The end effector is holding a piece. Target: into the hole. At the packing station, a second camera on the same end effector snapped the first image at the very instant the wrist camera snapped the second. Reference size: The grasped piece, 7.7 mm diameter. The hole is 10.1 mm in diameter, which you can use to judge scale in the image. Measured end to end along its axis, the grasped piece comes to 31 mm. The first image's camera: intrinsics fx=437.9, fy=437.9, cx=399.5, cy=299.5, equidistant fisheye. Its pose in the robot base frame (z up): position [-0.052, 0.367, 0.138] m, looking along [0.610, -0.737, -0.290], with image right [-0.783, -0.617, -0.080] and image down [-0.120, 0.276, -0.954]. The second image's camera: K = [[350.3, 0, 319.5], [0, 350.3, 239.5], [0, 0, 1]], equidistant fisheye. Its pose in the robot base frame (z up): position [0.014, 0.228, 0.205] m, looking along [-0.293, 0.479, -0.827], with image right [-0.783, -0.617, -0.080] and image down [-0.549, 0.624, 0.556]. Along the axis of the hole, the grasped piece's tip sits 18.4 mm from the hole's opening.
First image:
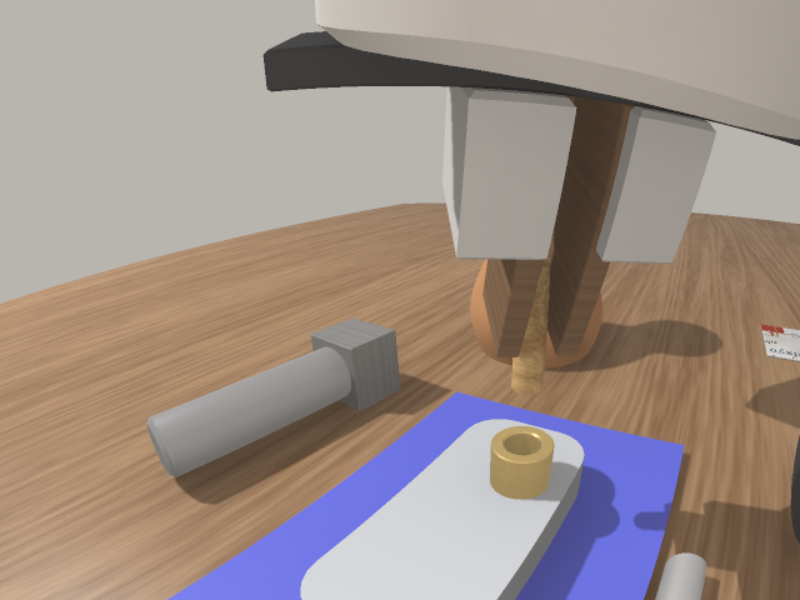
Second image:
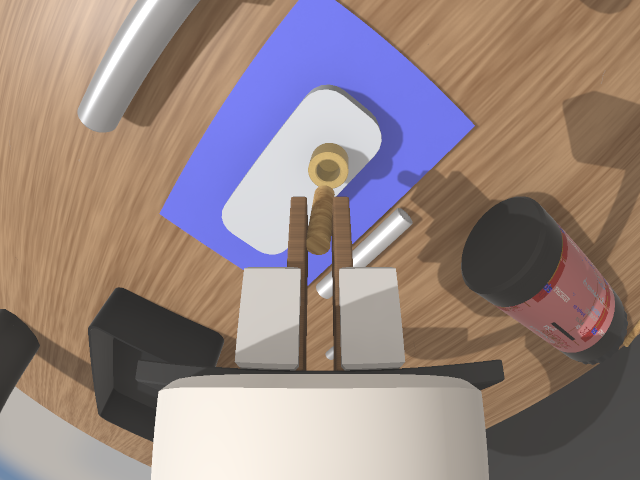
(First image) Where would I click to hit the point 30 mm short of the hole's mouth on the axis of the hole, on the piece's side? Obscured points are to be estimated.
(527, 338)

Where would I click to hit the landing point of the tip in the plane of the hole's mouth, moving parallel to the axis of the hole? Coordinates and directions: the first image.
(523, 446)

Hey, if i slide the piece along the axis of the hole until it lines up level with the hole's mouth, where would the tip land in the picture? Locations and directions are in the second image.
(327, 175)

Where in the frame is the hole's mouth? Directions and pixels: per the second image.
(328, 171)

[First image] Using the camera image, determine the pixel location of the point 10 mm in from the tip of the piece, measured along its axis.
(529, 349)

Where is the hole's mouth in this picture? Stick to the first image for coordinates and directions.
(522, 442)

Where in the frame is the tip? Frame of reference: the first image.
(527, 385)

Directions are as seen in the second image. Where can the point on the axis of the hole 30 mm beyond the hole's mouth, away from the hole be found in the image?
(322, 204)

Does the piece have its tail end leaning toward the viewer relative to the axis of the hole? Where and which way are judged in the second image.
no

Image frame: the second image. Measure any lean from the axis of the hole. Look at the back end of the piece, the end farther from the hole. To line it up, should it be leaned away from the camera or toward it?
Toward it

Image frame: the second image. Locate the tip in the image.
(324, 194)

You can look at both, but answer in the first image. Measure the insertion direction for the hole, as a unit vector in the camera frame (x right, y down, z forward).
[0.08, 0.95, 0.29]

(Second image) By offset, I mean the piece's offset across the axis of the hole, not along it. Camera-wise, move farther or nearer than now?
Nearer

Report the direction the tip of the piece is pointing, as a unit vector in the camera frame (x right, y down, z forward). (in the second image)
[0.08, -0.62, 0.78]

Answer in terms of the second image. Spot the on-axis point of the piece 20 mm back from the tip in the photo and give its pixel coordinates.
(320, 225)

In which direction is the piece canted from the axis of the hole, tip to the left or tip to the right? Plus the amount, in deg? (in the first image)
1° left

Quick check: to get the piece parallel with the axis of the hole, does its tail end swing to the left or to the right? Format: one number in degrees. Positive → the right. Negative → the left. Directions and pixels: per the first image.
-1
